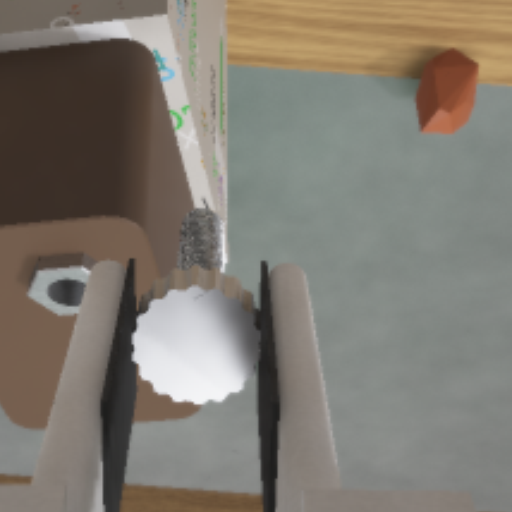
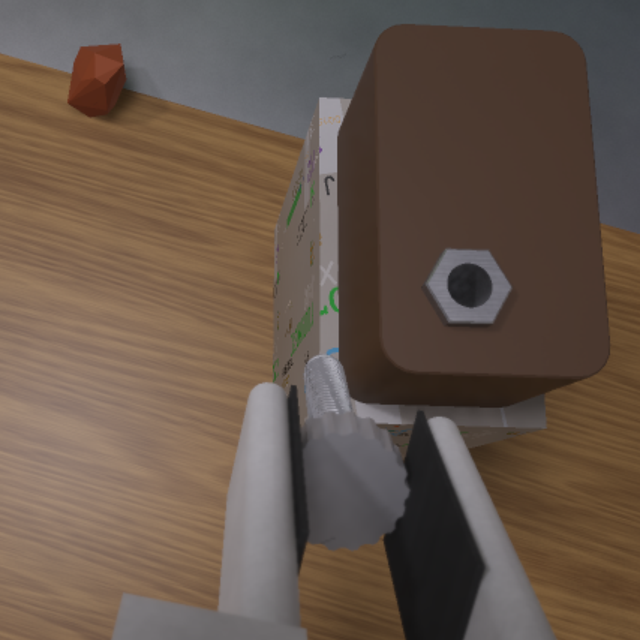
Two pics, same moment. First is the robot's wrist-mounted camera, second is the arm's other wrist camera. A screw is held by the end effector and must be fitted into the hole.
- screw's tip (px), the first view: (202, 227)
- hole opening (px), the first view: (69, 292)
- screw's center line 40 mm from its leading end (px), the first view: (198, 321)
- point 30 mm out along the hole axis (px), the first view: (57, 424)
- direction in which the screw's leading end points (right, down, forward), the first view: [0.00, -0.38, 0.92]
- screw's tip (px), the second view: (323, 372)
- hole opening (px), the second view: (469, 285)
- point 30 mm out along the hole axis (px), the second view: (521, 243)
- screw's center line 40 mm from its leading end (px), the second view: (339, 465)
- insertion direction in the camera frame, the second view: [-0.05, 0.27, 0.96]
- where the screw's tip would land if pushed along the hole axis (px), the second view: (322, 374)
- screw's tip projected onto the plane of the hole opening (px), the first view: (202, 218)
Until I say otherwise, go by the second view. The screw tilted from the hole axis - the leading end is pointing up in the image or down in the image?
up
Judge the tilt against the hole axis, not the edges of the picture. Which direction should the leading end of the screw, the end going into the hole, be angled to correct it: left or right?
left
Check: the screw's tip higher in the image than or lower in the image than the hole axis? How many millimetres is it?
lower, 18.4 mm
